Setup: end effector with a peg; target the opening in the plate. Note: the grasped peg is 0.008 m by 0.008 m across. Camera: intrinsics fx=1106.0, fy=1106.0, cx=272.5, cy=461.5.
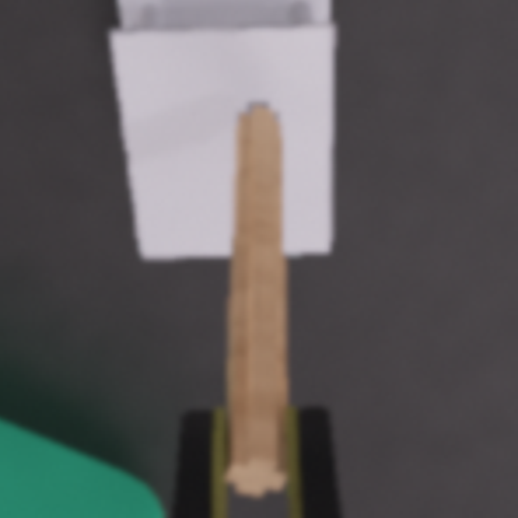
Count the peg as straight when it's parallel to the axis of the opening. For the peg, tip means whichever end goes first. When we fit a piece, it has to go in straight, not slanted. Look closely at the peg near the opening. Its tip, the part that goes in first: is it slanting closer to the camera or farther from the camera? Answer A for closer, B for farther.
A
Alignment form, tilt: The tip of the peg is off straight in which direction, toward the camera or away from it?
The tip is off straight by 4° toward the camera.
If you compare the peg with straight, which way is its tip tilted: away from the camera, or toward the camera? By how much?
Toward the camera, 4 degrees
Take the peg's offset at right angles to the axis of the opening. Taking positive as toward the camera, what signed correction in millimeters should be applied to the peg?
-4.0 mm
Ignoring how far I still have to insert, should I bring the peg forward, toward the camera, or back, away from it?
I should bring it back.
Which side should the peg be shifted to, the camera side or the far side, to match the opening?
The far side, 4.0 mm.
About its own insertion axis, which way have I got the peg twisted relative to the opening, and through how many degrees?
Clockwise, through 18 degrees.
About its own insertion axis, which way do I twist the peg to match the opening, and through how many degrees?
Counterclockwise, through 18 degrees.
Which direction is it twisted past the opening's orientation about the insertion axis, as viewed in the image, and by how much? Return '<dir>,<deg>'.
clockwise,18
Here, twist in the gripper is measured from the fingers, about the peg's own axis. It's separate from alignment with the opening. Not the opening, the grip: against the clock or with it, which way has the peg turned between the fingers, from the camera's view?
with
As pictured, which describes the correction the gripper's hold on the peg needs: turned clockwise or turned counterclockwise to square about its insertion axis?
It needs to be turned counterclockwise.
